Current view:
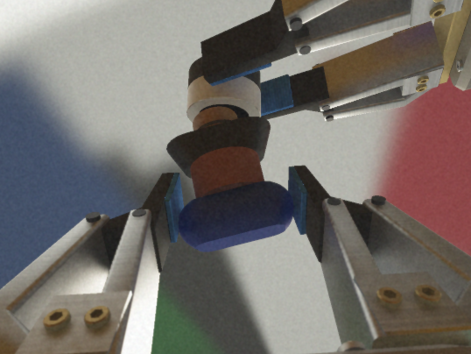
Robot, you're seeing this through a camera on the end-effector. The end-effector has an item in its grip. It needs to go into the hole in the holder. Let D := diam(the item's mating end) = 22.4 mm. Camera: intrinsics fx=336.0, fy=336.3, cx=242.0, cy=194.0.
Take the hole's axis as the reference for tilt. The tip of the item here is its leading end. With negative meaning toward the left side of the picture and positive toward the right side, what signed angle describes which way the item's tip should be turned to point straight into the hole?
+12.6°
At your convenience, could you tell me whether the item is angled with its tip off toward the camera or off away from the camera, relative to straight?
Away
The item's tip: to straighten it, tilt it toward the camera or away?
Toward, by 7.5°.
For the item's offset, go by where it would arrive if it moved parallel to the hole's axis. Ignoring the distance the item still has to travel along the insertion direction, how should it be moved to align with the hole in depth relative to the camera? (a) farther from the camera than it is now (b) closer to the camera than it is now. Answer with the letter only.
a
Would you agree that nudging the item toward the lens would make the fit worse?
Yes
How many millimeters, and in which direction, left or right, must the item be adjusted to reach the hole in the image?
4.6 mm, right
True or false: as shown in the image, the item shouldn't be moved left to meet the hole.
True
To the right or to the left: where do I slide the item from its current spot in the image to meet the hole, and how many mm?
To the right, 4.6 mm
